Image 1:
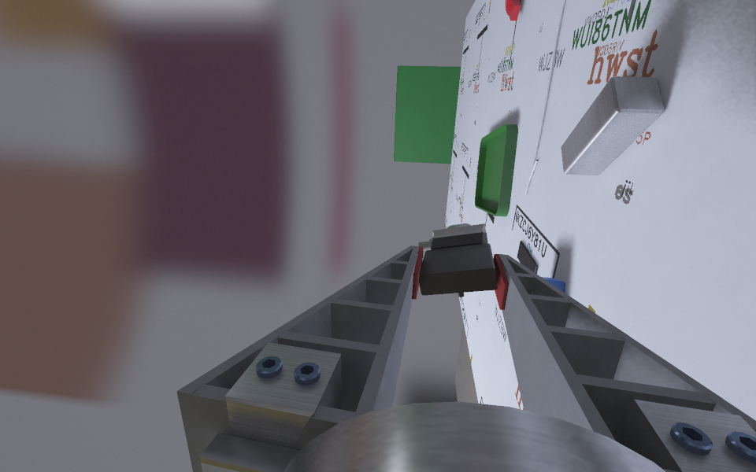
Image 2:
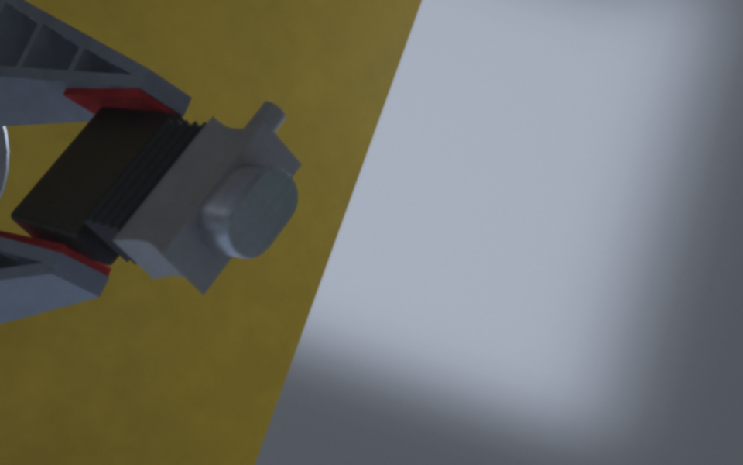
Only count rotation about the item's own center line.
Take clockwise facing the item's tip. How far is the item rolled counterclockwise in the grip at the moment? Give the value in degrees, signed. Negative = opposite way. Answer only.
-14.0
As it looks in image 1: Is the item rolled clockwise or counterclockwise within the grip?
Counterclockwise
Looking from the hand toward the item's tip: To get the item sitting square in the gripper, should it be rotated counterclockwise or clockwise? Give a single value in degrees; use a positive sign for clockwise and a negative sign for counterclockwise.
14.0
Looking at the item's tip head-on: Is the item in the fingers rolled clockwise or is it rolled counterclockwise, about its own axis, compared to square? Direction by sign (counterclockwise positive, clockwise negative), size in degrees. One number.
-14.0
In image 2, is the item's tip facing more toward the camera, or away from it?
Toward
